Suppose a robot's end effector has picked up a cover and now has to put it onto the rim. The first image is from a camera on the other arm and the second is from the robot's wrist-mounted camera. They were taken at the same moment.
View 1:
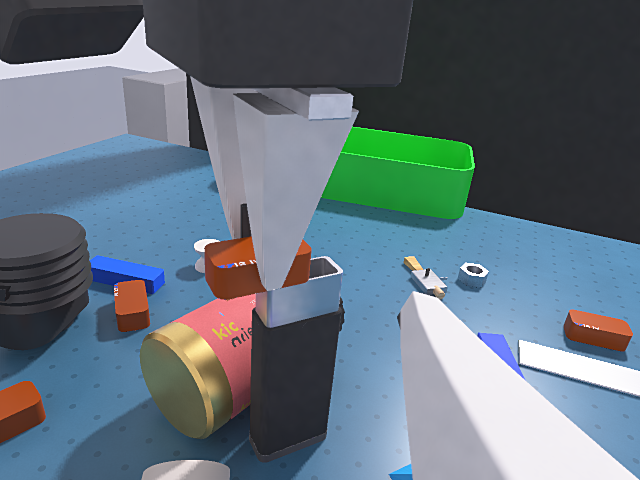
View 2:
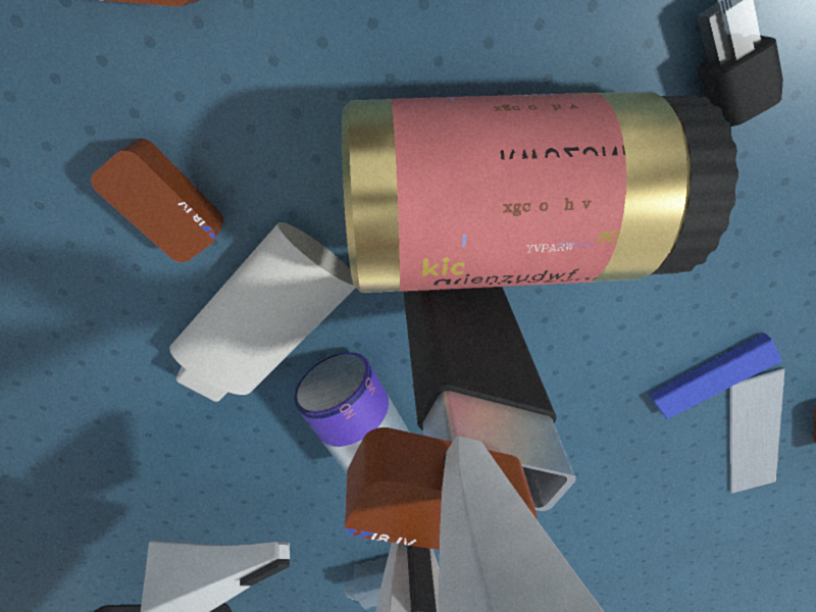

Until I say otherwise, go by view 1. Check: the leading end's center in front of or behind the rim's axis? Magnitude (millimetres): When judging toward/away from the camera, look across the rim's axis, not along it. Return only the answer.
7.2 mm in front
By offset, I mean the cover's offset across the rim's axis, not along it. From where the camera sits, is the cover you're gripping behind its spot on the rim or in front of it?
In front
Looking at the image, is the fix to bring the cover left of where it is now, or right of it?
The fix is to bring it right.
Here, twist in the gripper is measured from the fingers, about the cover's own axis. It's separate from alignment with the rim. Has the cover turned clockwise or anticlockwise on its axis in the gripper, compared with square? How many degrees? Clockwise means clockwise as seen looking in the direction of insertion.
0.0°
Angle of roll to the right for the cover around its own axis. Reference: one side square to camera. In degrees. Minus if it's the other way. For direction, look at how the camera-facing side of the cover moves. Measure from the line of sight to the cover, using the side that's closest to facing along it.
22.3
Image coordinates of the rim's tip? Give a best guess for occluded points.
x=300, y=271
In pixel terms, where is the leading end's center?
x=258, y=278
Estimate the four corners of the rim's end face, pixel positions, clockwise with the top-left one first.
x=254, y=269, x=327, y=255, x=345, y=272, x=268, y=288
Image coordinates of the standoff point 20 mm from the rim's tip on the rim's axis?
x=303, y=225
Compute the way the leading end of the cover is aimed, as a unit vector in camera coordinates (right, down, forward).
[-0.09, 0.88, 0.46]
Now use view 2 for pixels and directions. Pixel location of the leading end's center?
x=435, y=468
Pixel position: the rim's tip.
x=503, y=482
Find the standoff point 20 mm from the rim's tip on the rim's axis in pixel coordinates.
x=526, y=568
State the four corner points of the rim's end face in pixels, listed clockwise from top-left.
x=453, y=448, x=579, y=476, x=547, y=512, x=426, y=488
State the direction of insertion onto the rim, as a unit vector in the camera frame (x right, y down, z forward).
[-0.07, -0.56, 0.82]
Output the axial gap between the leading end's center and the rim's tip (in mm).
0.2
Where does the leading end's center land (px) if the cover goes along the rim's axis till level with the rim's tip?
x=434, y=467
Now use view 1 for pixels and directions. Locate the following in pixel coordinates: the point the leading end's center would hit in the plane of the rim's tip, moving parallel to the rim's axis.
x=258, y=279
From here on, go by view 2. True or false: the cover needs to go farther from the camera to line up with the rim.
True
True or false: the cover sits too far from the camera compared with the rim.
False
